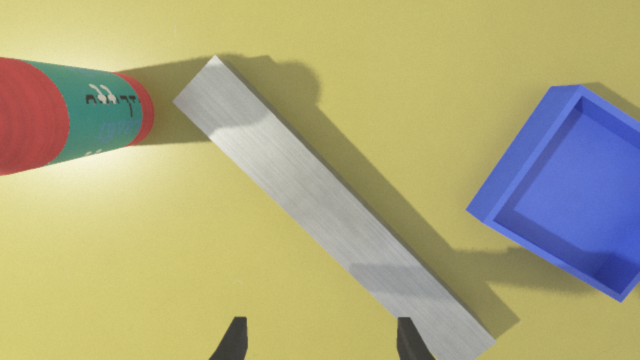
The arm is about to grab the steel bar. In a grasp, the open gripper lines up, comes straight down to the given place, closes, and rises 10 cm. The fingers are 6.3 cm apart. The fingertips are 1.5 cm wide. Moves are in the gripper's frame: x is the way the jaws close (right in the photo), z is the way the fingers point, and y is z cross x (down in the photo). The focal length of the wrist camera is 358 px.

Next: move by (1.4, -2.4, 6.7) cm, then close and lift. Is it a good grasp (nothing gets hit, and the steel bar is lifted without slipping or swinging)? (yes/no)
no
